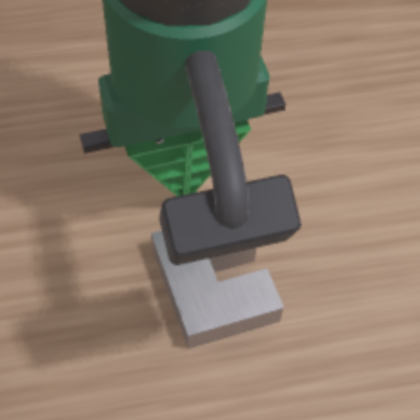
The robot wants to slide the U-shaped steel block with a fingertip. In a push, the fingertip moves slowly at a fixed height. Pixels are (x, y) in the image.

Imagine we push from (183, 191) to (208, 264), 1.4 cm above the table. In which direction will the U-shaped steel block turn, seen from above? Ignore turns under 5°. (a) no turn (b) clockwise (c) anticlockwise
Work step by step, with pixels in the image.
In the image, it goes mostly down.
The center of mass is at (212, 278).
The push's line passes through the center of mass.
Pushing down, through the center of mass, slides it with almost no turn.
Answer: a
